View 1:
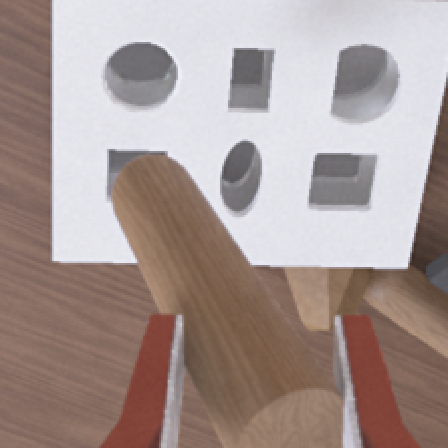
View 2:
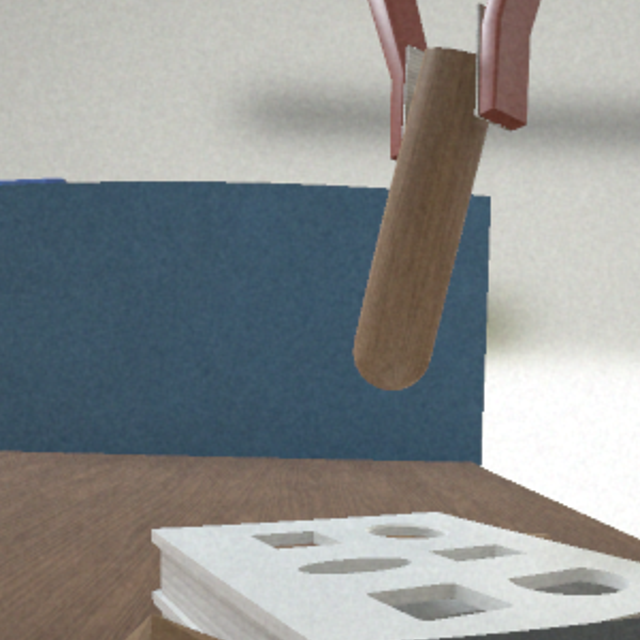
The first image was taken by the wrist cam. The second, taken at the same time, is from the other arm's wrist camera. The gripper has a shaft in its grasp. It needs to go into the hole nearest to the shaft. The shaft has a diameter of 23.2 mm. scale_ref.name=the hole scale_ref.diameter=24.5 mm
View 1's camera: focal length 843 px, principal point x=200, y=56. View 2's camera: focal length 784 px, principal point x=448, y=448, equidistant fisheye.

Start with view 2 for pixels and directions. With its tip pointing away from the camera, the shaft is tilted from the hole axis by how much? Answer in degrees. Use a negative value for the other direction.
11.8
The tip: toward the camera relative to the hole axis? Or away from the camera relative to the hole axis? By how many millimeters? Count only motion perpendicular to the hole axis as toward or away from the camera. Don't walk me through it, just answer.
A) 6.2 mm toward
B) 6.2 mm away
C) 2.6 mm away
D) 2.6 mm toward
A
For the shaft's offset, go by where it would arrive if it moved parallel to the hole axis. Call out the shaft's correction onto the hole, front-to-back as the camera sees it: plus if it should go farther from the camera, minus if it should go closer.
+6.2 mm
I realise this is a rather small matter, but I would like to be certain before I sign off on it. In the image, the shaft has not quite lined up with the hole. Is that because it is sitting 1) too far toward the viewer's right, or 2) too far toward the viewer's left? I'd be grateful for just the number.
2
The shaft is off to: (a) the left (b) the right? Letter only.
a
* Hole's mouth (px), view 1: x=141, y=77
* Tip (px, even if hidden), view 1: x=142, y=177
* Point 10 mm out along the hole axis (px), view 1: x=141, y=90
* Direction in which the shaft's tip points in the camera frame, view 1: [-0.33, -0.35, 0.88]
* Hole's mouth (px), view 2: x=407, y=530
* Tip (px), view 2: x=383, y=388
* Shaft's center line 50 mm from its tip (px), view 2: x=422, y=224
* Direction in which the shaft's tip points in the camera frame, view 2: [-0.24, 0.94, 0.25]
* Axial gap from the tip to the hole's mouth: 44.1 mm
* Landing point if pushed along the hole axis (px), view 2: x=379, y=533
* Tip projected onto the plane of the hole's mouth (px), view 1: x=142, y=106
